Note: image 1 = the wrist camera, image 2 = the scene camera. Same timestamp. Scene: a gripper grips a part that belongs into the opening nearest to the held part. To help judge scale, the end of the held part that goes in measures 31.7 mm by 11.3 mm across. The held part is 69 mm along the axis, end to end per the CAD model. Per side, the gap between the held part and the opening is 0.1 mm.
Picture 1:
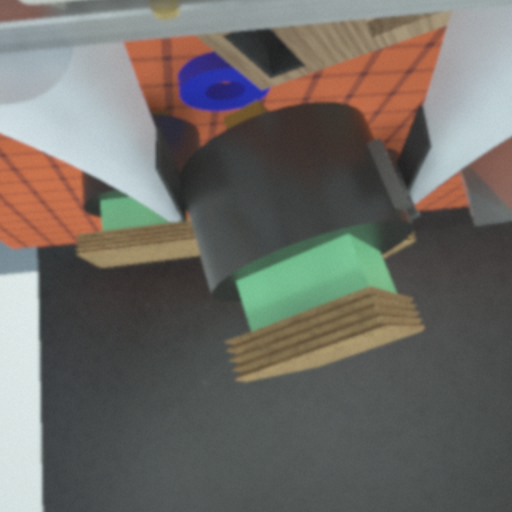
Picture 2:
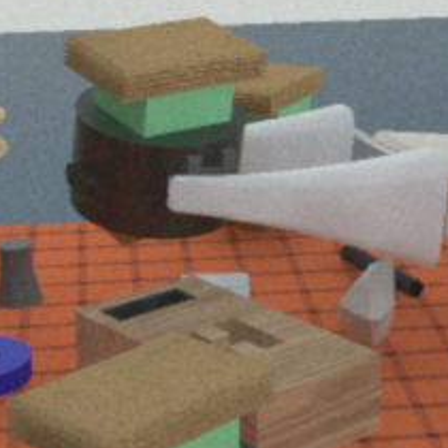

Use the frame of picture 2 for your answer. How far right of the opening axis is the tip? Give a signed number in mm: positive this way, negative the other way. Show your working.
Tip at (150, 229), opening at (148, 304)
Gap along the axis ≈ 26.0 mm
Pushed straight in, it lands at (152, 298)
Its miss has a component of 4.4 px right
Scale that way ≈ 2.82 px/mm
Offset = 4.4 / 2.82 = 1.6 mm
Answer: 1.6
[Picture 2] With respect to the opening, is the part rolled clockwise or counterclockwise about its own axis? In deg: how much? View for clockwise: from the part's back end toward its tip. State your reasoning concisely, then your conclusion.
Across its tip, its midline runs from (113, 238) to (185, 221)
Matched to the opening, that would run from (114, 239) to (184, 220)
So it's rolled about 2° clockwise
Answer: 2 degrees clockwise
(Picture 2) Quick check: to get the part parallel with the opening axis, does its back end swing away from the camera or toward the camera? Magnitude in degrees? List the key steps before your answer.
If it were straight, the part would be seen about 72° from end-on
It's seen about 62° from end-on
Its back end leans 72 - 62 = 10° toward the camera, so its tip points away from the camera
Answer: 10 degrees away
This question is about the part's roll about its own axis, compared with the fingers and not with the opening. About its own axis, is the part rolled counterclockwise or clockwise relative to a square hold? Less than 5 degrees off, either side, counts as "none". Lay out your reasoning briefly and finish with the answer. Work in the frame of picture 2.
Across its tip, its midline runs from (113, 238) to (185, 221)
Square in the fingers, that would run from (107, 230) to (191, 228)
So it's rolled about 22° counterclockwise
Answer: counterclockwise
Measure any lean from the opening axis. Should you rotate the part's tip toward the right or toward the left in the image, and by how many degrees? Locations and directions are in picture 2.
Toward the right, 7°
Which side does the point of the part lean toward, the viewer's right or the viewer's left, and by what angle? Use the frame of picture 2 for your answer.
The viewer's left, 7°
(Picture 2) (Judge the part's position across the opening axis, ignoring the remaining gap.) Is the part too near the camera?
No
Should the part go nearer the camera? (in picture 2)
Yes
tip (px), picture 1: (262, 125)
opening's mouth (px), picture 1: (267, 52)
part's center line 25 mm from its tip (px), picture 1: (289, 199)
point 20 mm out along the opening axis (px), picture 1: (275, 109)
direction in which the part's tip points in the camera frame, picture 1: [-0.29, -0.89, 0.35]
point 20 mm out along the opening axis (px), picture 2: (146, 250)
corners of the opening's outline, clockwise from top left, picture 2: (102, 310), (174, 289), (194, 297), (121, 320)
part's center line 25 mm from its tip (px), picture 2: (156, 165)
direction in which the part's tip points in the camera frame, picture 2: [-0.11, 0.87, 0.49]
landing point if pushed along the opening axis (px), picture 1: (251, 49)
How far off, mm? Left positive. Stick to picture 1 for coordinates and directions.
4.7 mm
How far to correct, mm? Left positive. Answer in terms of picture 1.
-4.7 mm
